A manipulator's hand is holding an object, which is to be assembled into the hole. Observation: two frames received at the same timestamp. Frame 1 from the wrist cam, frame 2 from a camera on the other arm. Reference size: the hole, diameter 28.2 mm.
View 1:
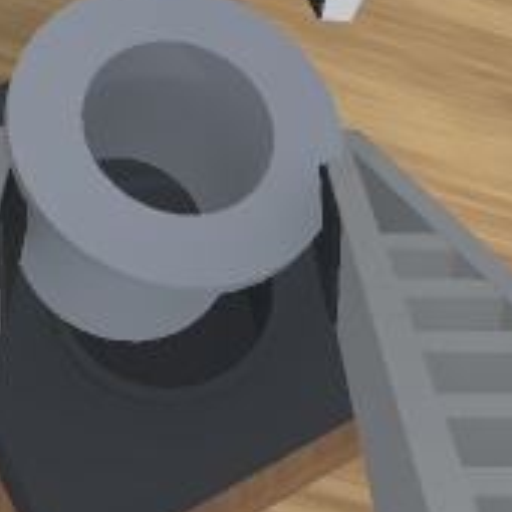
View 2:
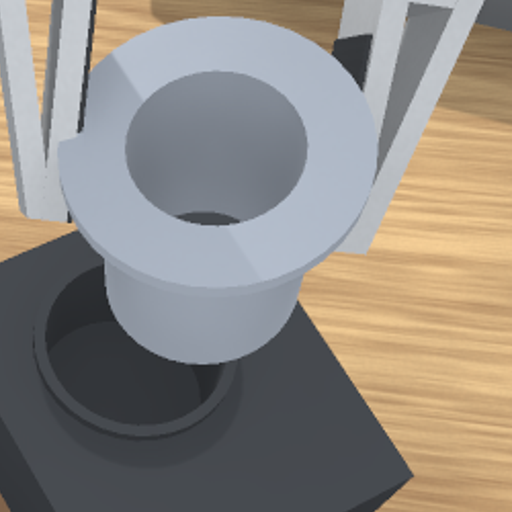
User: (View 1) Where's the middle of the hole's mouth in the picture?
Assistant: (166, 282)
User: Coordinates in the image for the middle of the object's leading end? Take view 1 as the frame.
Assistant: (124, 234)
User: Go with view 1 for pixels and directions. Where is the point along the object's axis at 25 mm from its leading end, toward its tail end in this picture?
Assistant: (173, 135)
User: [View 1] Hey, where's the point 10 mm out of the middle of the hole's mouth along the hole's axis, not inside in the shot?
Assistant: (172, 252)
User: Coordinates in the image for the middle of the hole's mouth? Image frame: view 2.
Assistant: (136, 341)
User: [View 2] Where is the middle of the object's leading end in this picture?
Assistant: (202, 276)
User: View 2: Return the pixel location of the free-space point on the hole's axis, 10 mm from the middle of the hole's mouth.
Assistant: (148, 306)
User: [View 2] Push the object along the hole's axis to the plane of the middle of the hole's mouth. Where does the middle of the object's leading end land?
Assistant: (177, 338)
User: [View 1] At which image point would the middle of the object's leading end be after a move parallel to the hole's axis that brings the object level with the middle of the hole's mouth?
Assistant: (118, 287)
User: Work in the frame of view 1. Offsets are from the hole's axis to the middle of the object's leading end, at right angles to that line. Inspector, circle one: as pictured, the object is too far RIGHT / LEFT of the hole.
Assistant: Left
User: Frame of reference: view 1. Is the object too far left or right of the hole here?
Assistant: left
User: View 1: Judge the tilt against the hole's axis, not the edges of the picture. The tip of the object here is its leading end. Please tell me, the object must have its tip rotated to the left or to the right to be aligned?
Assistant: To the right.
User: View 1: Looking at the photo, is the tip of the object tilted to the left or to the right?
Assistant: To the left.
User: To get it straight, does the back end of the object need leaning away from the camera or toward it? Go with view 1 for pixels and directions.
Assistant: Toward the camera
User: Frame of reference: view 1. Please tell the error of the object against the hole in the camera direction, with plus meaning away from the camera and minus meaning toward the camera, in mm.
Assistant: -1.6 mm
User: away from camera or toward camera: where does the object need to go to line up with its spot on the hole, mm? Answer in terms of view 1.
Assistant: away from camera, 1.6 mm
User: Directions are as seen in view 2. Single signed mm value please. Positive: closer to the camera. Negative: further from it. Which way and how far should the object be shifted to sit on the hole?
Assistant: 2.9
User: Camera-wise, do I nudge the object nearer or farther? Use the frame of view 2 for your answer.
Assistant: nearer
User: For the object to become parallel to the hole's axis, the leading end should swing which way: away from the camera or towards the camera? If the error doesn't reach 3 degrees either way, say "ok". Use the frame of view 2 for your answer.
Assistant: towards
